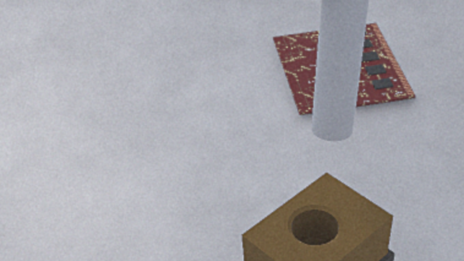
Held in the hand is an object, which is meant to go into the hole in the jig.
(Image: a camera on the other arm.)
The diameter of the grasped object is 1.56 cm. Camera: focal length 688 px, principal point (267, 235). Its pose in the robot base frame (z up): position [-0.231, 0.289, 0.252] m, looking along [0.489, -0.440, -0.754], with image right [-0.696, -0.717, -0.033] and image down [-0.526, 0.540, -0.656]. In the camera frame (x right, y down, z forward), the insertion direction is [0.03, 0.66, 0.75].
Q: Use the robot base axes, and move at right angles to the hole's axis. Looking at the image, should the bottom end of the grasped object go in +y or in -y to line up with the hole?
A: +y
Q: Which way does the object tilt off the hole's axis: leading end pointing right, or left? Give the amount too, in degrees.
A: 2.5° left
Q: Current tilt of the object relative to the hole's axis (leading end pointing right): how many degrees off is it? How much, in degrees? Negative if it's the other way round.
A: -2.5
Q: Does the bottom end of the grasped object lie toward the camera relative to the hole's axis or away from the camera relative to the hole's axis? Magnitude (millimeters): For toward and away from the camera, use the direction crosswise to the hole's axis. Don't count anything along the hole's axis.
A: 28.4 mm away
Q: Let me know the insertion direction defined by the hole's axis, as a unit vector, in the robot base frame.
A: [0.00, 0.00, -1.00]
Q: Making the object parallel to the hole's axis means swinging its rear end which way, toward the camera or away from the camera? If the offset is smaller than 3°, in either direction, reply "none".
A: toward
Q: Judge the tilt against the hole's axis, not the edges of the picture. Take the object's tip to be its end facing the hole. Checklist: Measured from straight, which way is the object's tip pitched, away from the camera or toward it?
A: The tip is pitched 6.9° toward the camera.
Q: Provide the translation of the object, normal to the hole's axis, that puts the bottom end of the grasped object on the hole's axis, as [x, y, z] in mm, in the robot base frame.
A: [-15.0, 24.7, 0.0]
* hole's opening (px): (315, 224)
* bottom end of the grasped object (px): (332, 129)
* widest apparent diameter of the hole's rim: 48 px
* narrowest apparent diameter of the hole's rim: 35 px
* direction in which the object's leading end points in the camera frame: [-0.02, 0.74, 0.67]
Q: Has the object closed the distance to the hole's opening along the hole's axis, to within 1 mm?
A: no
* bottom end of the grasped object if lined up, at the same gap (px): (316, 181)
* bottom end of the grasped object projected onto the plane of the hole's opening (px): (329, 172)
